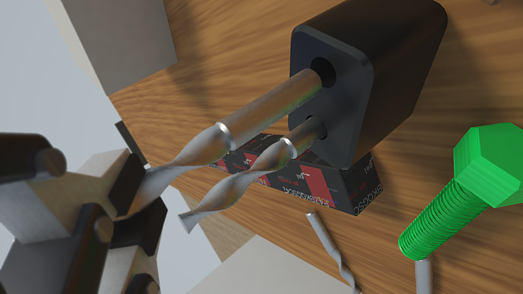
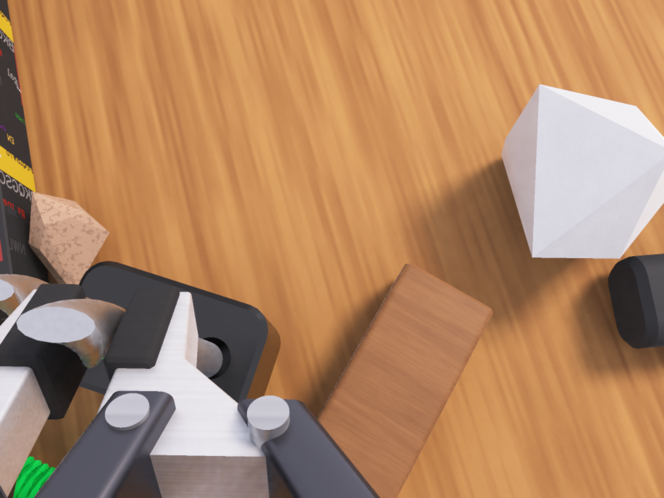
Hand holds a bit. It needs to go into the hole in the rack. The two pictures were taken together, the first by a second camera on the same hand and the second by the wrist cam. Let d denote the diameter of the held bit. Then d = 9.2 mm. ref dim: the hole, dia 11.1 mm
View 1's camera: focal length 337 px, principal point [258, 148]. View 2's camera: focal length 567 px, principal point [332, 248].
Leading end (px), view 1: [313, 80]
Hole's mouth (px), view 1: [323, 72]
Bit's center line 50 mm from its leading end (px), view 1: [182, 163]
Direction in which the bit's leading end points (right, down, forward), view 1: [0.74, -0.52, 0.42]
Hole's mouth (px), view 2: [209, 358]
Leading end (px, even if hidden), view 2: [205, 359]
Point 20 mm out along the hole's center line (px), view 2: [192, 353]
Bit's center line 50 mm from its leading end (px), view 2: [143, 345]
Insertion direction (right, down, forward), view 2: [-0.01, 0.24, 0.97]
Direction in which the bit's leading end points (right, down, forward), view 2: [-0.01, 0.24, 0.97]
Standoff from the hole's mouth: 5.7 mm
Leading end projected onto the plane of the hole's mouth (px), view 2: [209, 361]
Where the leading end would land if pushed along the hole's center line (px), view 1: [324, 73]

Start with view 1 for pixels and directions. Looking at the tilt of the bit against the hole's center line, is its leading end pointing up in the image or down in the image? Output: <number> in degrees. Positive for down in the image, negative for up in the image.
0

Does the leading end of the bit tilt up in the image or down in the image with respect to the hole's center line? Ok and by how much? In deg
0 deg
